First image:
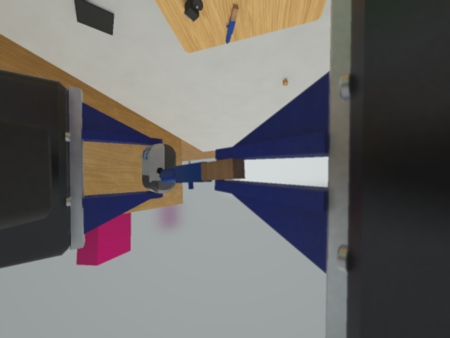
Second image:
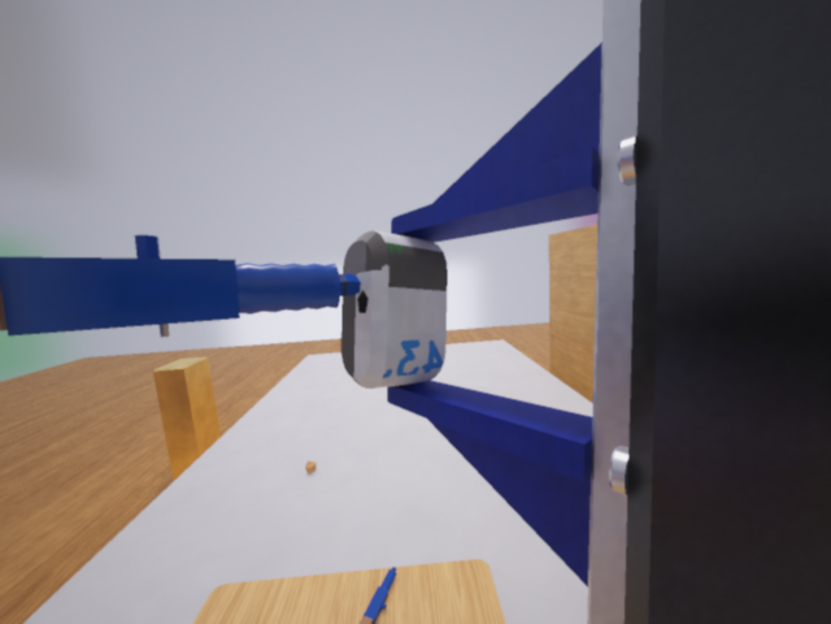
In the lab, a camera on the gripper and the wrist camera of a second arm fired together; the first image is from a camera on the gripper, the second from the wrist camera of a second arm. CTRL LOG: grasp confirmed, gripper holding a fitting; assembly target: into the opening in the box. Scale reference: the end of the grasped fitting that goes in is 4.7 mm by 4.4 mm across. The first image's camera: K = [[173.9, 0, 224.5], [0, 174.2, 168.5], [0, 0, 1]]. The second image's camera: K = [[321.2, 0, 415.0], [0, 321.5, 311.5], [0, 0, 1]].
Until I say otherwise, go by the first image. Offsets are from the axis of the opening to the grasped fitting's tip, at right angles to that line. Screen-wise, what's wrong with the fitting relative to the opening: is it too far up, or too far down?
It's too far down on the screen.
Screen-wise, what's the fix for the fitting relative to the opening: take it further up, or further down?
Take it further up on the screen.
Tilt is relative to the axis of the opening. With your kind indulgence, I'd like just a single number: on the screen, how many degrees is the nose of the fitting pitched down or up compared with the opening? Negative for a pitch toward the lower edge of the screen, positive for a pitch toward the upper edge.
-5.9°
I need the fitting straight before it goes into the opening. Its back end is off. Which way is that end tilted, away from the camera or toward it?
Away from the camera.
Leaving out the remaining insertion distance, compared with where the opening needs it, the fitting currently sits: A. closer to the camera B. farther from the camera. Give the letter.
B
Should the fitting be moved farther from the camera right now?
No
